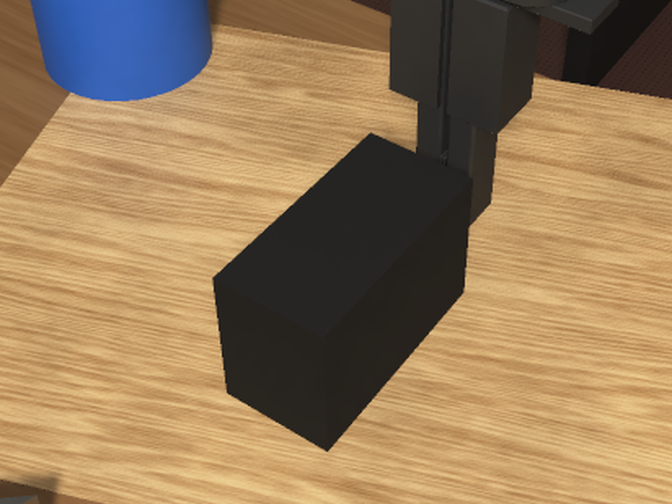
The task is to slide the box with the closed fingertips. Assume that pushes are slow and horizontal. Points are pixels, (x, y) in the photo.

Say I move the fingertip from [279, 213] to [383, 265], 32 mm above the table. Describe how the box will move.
It slides, and turns clockwise by about 30° (seen from above).
